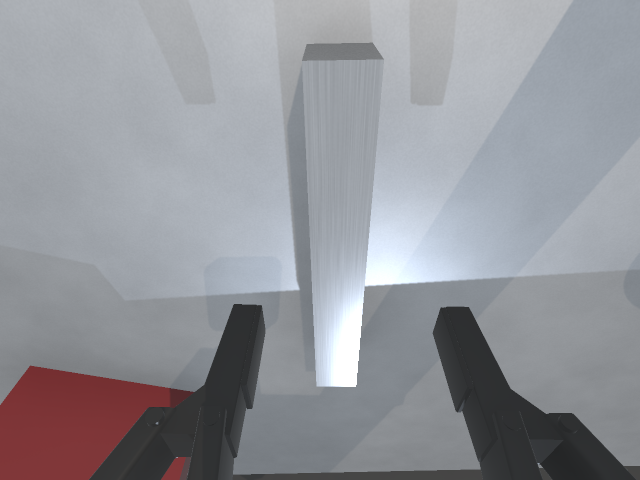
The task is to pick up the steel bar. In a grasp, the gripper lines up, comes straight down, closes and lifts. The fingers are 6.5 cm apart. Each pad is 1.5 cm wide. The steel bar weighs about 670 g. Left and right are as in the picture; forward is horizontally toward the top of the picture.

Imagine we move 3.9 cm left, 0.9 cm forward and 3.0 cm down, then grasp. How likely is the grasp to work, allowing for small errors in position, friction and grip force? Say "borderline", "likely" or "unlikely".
unlikely

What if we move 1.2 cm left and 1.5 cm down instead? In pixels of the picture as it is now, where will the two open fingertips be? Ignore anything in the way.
[240, 288] and [397, 290]

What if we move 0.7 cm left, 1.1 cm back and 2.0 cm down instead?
[256, 298] and [403, 300]

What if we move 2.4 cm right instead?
[326, 318] and [499, 320]
